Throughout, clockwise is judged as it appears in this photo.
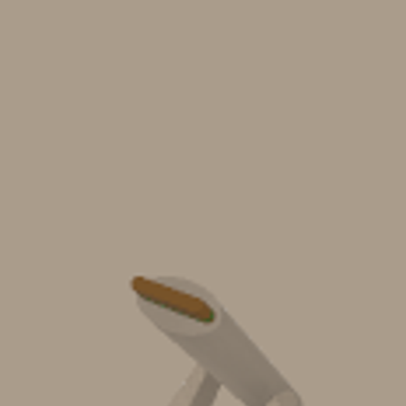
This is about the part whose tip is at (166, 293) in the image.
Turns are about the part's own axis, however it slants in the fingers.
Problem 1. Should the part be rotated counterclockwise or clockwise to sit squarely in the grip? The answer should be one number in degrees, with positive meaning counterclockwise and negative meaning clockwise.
-19
